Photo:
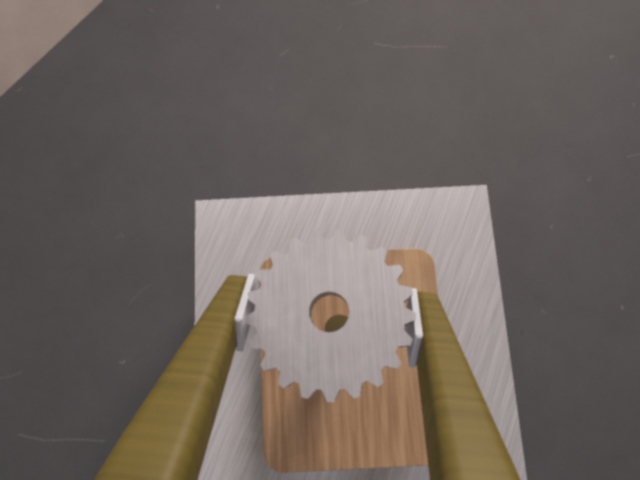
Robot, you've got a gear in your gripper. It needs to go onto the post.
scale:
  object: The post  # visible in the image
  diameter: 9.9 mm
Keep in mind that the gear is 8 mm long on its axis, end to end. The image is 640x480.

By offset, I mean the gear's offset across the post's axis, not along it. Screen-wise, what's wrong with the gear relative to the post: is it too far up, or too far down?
It's too far up on the screen.
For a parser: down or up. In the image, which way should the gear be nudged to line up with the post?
down
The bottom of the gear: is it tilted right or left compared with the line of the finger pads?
right
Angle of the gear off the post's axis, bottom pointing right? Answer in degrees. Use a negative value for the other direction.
5
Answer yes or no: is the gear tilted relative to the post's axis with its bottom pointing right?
yes
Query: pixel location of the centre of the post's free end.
(339, 329)
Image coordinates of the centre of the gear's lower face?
(330, 314)
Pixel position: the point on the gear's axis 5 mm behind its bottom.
(329, 312)
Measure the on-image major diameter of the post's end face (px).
31
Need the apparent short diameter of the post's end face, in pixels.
30
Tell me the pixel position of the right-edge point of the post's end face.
(354, 329)
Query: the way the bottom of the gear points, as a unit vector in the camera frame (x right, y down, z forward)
[0.10, 0.26, 0.96]
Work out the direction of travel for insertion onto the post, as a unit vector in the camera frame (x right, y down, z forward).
[0.02, 0.23, 0.97]
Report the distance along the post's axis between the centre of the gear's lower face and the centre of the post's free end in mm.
Unclear when looking along the axis: probably 9 to 27 mm. A side view would help.
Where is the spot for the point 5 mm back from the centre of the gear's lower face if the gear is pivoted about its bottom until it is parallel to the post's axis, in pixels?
(331, 313)
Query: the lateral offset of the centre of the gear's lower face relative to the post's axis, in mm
5
